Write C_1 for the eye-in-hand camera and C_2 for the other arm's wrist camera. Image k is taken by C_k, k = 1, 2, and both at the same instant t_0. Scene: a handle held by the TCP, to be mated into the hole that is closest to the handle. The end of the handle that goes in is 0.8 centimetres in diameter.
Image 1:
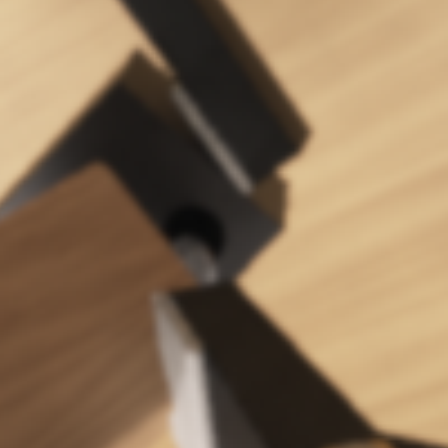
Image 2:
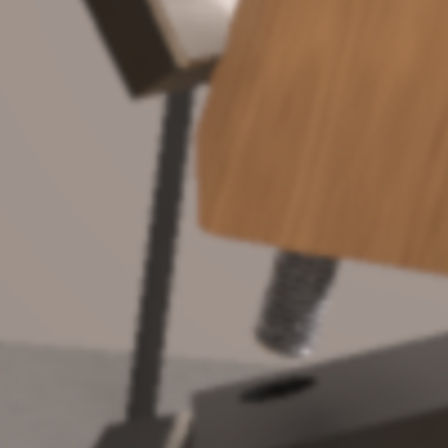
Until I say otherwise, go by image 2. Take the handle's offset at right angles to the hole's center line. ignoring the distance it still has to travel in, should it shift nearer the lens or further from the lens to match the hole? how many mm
nearer the lens, 1.8 mm
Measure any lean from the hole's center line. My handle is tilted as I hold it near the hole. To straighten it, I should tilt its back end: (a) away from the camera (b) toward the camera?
a
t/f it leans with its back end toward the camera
true
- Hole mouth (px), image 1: (194,235)
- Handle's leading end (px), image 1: (192,263)
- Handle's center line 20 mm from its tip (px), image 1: (108,317)
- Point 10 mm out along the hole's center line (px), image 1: (187,260)
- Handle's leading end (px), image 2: (283,341)
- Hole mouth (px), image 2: (277,389)
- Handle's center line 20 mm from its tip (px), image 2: (327,189)
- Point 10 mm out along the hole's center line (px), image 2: (264,304)
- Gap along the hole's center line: 5.0 mm
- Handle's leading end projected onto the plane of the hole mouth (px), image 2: (289,382)
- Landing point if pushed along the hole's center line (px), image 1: (195,251)
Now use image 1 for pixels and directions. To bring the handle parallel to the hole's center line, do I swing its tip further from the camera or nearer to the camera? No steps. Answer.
Further
